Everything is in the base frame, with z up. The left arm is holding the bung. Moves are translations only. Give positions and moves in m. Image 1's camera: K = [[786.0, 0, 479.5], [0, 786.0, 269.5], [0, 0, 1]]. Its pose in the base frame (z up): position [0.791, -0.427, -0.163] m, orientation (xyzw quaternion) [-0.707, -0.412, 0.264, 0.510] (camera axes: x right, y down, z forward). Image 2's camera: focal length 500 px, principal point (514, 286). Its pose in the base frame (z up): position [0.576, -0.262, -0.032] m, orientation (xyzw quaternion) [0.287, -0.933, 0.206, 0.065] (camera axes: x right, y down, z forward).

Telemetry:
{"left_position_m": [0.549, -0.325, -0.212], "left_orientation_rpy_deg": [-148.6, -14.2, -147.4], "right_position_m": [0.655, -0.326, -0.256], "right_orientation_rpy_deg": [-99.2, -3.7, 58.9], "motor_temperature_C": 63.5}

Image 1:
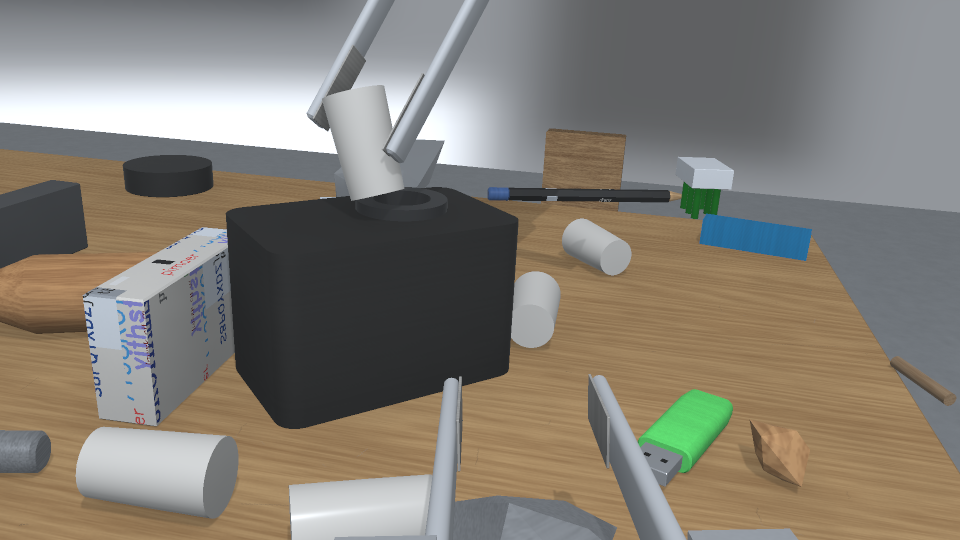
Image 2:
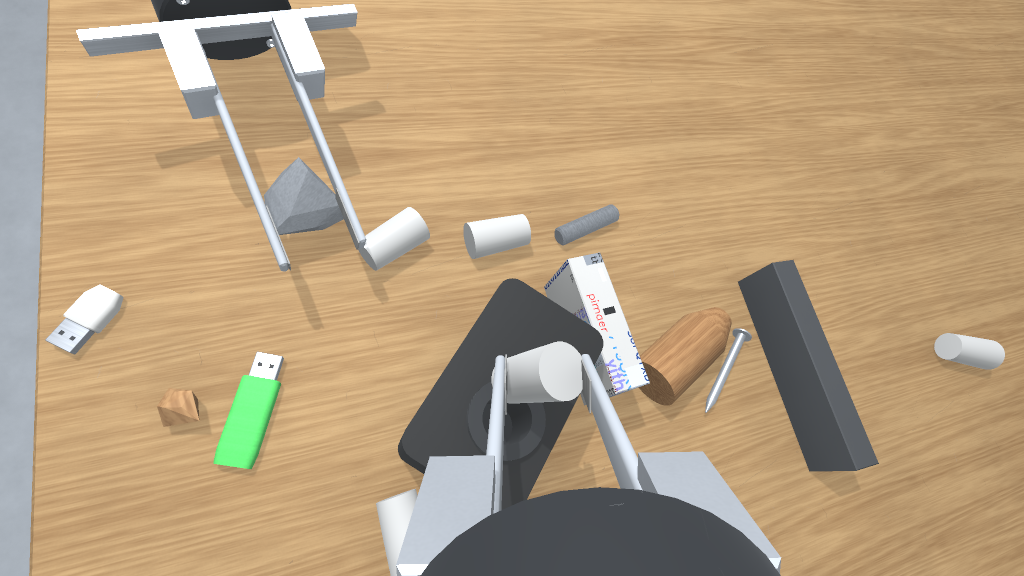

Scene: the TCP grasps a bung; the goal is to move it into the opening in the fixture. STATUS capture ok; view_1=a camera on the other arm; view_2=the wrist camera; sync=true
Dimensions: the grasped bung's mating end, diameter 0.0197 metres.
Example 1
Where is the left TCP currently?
[0.549, -0.325, -0.212]

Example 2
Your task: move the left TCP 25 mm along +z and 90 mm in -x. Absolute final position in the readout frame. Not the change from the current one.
[0.459, -0.325, -0.187]
